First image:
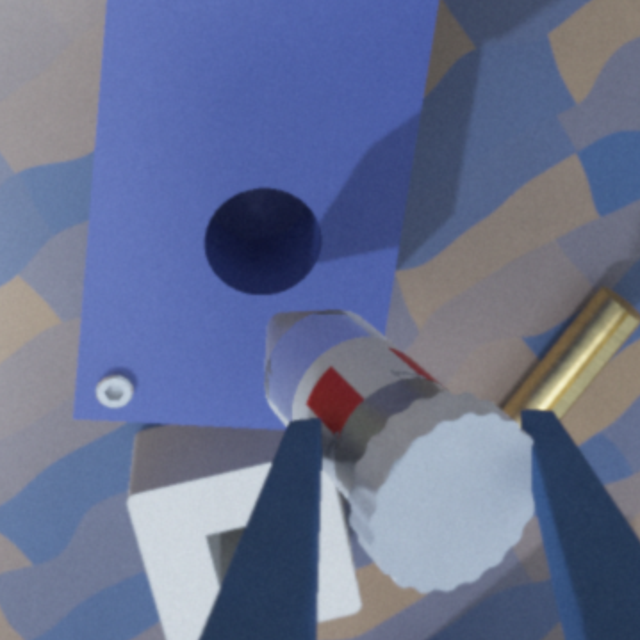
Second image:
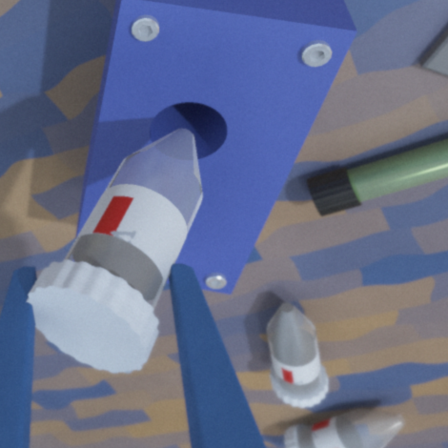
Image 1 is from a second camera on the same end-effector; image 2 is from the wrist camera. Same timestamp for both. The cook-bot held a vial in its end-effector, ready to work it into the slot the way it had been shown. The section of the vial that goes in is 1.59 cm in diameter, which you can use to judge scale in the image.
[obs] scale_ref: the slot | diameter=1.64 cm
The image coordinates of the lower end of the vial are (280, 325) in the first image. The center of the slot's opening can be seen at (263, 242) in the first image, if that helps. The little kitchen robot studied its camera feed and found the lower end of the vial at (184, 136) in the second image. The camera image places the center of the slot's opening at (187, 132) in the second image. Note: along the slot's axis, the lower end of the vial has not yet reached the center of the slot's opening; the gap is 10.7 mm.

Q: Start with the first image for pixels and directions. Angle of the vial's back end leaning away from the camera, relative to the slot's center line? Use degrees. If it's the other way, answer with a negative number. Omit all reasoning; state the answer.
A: -1

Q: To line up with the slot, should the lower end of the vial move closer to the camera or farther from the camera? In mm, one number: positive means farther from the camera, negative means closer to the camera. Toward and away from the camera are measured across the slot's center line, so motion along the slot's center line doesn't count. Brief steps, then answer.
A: The first image: tip at (280, 325), slot at (263, 242)
The second image: tip at (184, 136), slot at (187, 132)
Let g be the gap along the axis, d the offset away from the first image's camera, and s the offset to the right in the first image
s ≈ 1.0 mm
In the first image it looks 11.4 mm out along the axis: 0.39 g + 0.92 d - 0.01 s = 11.4
In the second image it looks 0.8 mm out along the axis: 0.64 g - 0.77 d - 0.03 s = 0.8
Solving: g = 10.7 mm, d = 7.8 mm
=> -7.8

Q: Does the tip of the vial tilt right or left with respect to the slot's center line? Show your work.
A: Tip at (280, 325)
30 mm back along its center line: (381, 426)
If it were straight, that would be at (295, 449)
The difference has a component of 88.4 px right
At about 8.99 px/mm, that's 88.4 / 8.99 = 9.8 mm
Its back end leans asin(9.8 / 30) = 19° that way, so its tip points left
=> Left

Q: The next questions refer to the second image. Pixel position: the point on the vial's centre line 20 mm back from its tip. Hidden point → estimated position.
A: (148, 206)

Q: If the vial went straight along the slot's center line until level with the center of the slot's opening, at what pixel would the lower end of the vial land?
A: (183, 103)

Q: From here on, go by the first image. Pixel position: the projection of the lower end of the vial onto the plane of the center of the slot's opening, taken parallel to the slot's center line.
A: (276, 291)
